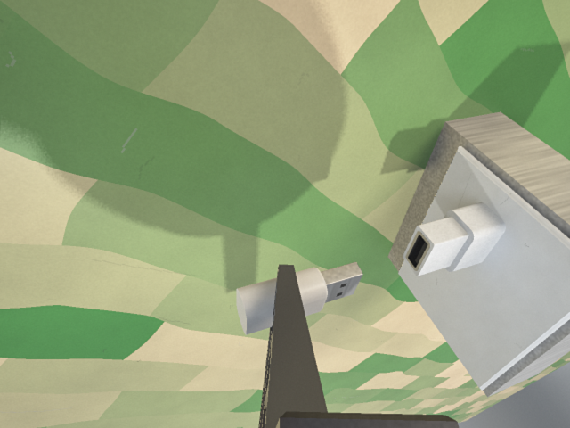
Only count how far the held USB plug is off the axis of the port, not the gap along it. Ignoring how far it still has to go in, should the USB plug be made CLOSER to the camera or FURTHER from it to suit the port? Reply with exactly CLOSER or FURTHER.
FURTHER
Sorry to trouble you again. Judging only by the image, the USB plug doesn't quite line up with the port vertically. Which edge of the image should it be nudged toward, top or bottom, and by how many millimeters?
Top, 2 mm
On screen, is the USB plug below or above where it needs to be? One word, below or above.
below
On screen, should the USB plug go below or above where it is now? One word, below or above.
above
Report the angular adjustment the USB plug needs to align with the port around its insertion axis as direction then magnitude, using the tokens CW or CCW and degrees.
CCW 5
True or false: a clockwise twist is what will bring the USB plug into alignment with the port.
False
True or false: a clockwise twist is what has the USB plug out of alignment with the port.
True
